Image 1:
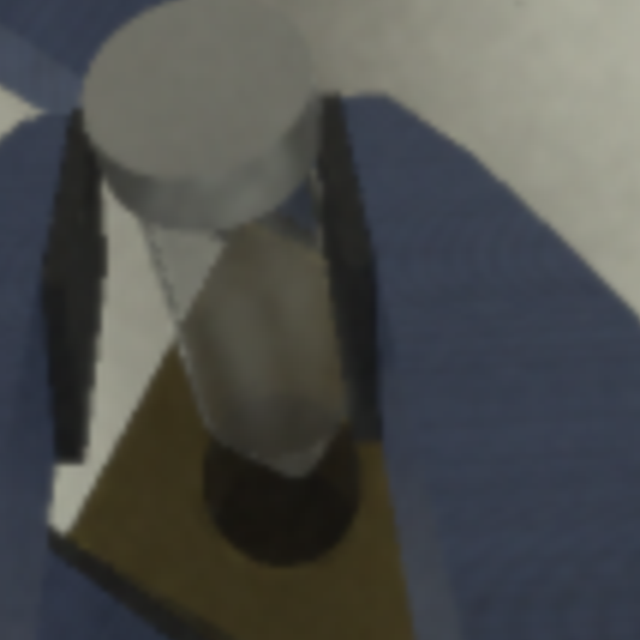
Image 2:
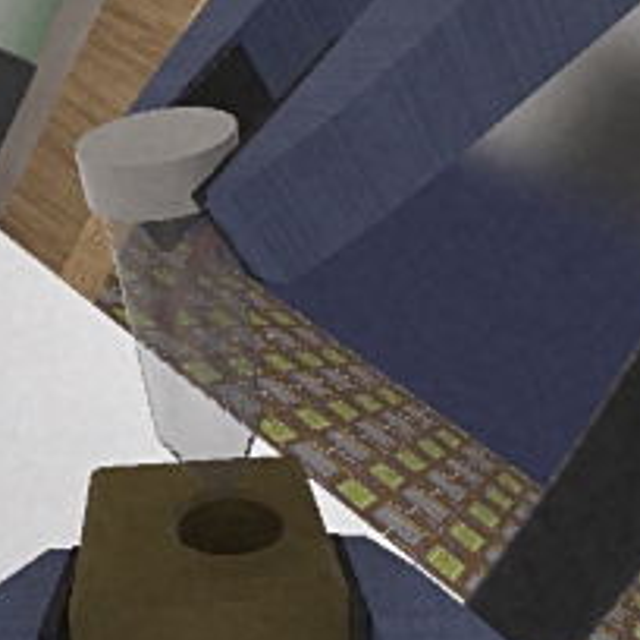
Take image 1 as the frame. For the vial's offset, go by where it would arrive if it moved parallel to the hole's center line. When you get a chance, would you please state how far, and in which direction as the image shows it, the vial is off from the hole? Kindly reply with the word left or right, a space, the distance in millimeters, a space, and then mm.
right 1.8 mm
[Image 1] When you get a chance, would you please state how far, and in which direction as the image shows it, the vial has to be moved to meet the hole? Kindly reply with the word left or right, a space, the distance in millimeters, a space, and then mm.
left 1.8 mm
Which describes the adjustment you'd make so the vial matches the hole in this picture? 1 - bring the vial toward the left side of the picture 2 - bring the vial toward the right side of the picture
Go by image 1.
1
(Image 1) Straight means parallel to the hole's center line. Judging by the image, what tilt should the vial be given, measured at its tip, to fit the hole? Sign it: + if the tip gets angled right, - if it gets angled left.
-8°
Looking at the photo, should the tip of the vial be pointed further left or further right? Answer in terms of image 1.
It should be pointed further left.
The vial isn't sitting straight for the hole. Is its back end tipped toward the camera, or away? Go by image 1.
Away
